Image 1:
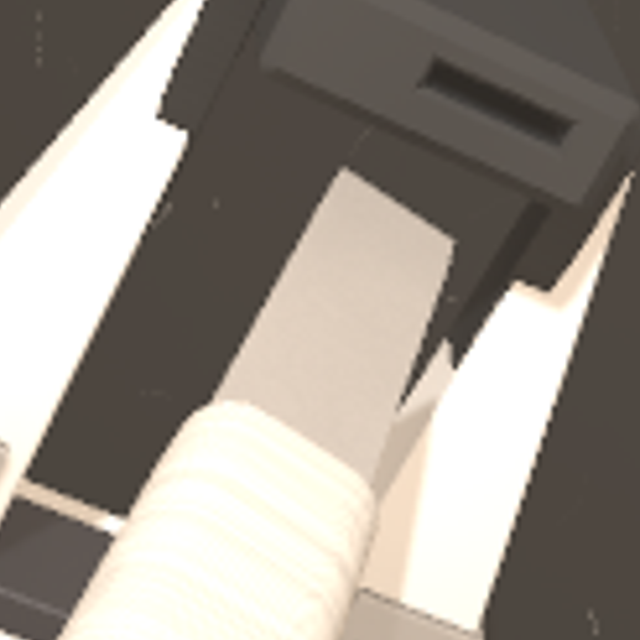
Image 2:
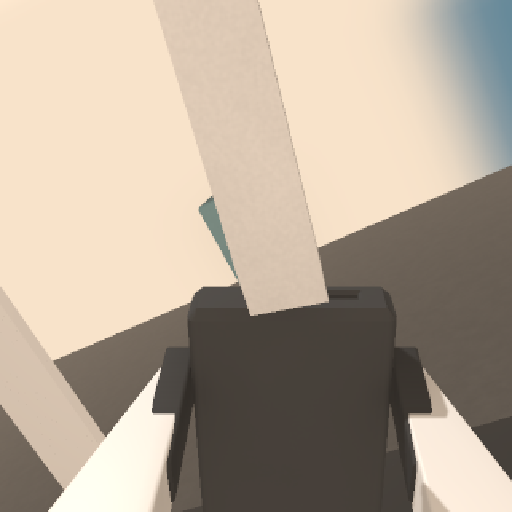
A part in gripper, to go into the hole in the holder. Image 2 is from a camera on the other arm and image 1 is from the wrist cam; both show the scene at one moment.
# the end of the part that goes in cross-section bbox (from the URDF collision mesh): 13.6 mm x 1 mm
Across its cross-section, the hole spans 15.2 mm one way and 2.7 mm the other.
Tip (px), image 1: [397, 206]
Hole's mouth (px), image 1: [498, 108]
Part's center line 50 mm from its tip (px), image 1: [316, 387]
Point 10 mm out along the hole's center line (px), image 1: [511, 145]
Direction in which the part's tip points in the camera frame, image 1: [0.23, -0.48, 0.85]
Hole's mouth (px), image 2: [316, 294]
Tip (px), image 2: [289, 308]
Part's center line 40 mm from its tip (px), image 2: [219, 52]
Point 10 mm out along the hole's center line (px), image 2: [317, 242]
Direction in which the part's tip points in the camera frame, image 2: [0.24, 0.84, 0.49]
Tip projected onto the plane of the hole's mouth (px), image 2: [289, 324]
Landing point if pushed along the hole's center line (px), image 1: [395, 195]

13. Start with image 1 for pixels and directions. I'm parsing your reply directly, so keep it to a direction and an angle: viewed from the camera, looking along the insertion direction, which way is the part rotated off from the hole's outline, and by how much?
clockwise 5°

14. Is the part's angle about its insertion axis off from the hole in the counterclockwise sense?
No.

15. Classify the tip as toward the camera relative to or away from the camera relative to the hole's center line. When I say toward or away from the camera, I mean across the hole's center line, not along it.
Away

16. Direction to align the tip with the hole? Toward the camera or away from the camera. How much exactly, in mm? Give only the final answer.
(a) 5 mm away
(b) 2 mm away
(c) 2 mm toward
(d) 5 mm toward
d

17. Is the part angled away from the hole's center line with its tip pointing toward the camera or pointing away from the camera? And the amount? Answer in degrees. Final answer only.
Away, 9 deg

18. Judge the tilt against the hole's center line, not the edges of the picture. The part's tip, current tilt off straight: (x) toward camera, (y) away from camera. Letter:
y

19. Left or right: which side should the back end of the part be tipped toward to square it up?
Right

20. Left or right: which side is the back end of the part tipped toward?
Left

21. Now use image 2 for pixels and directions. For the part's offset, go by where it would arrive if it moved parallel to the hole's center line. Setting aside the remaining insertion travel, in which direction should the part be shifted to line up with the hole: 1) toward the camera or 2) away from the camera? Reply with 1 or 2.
2

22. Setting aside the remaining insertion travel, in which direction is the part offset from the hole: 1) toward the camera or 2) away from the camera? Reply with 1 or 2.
1
